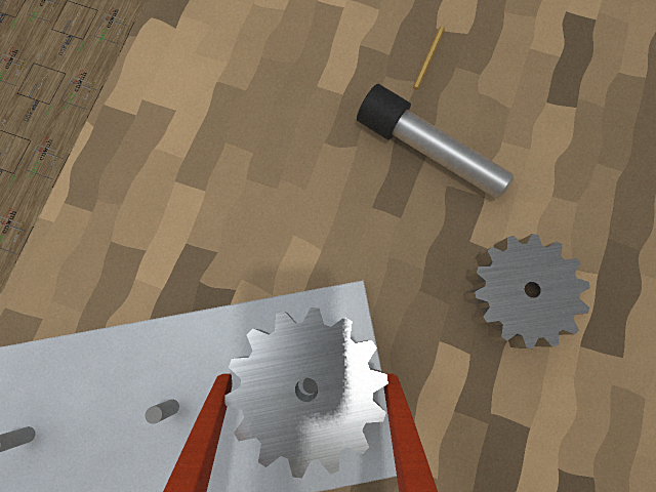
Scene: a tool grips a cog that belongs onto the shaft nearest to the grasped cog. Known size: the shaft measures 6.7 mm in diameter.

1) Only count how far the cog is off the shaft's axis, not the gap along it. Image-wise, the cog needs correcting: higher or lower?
Lower
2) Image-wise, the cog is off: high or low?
High
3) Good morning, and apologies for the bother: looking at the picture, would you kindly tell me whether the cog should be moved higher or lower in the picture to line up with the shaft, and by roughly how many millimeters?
Lower, by 2.6 mm
